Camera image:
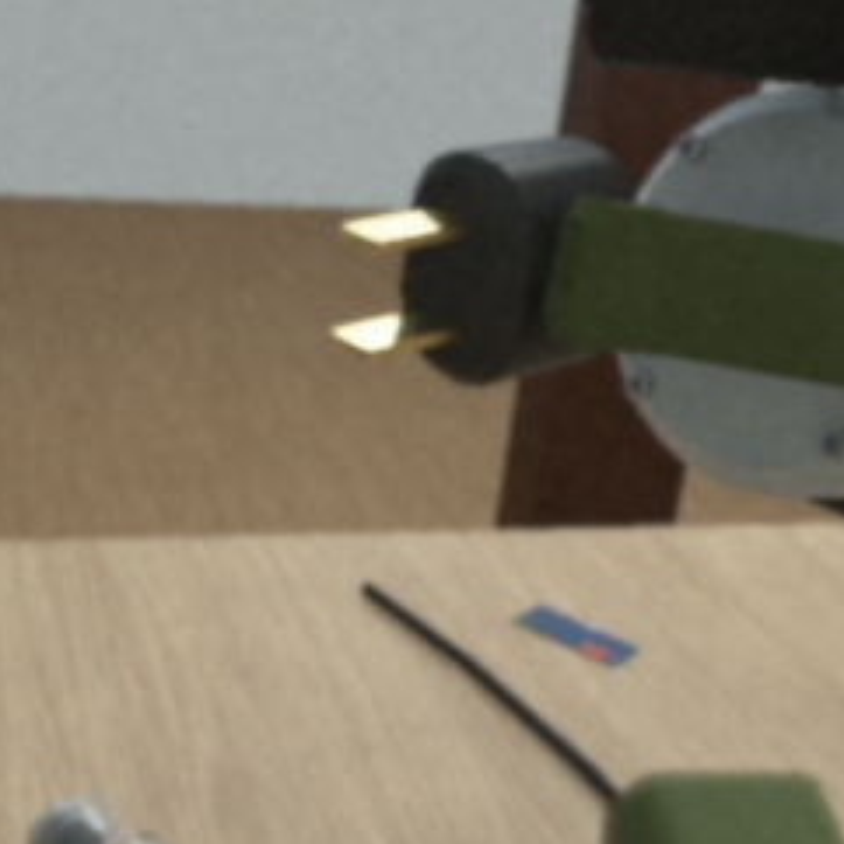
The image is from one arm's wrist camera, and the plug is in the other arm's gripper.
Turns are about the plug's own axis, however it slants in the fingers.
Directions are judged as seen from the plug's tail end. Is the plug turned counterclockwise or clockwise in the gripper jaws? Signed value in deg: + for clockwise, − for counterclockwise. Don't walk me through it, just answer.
-6
